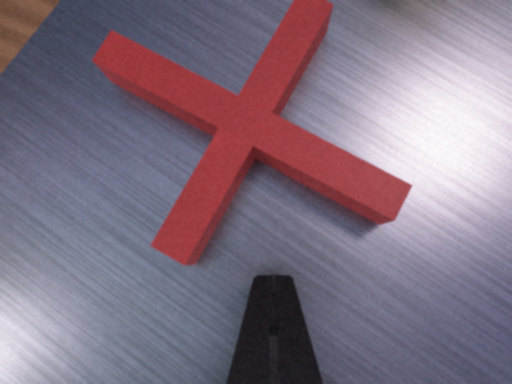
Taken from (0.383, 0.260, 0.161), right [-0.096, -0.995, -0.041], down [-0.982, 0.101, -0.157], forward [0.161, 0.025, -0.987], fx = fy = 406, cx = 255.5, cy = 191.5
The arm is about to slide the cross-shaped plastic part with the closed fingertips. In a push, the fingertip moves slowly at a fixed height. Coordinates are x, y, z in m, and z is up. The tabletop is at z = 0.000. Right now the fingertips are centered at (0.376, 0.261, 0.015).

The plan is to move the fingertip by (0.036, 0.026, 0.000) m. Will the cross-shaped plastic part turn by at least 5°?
Yes.
